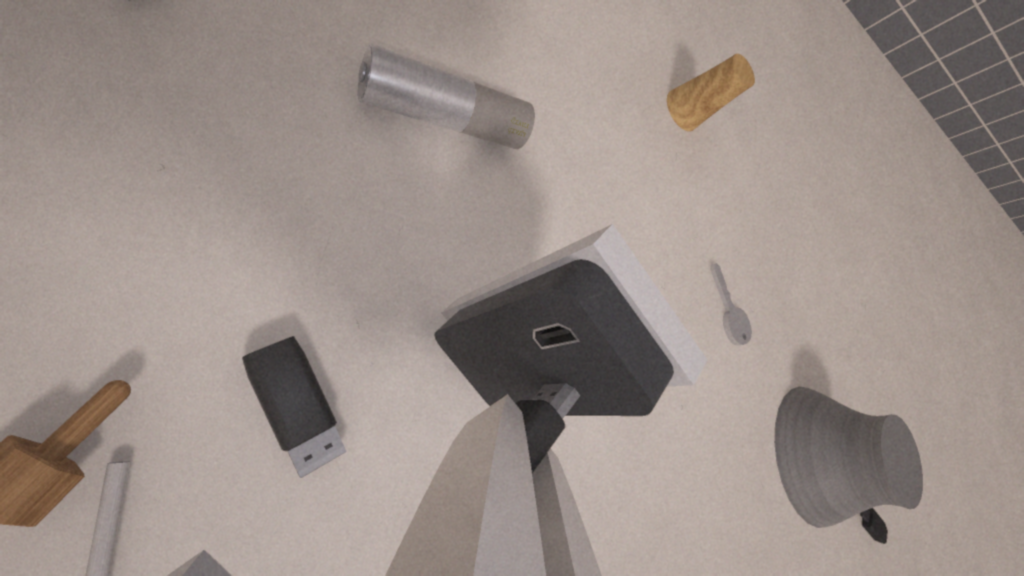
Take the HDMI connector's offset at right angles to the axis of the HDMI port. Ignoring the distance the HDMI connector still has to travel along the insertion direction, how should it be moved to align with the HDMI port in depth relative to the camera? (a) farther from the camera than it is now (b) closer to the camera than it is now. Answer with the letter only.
b

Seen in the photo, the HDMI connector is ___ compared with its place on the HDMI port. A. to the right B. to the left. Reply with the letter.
A

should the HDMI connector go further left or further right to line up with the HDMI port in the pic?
further left

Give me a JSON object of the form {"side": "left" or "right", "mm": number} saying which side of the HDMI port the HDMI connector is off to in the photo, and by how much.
{"side": "right", "mm": 10}
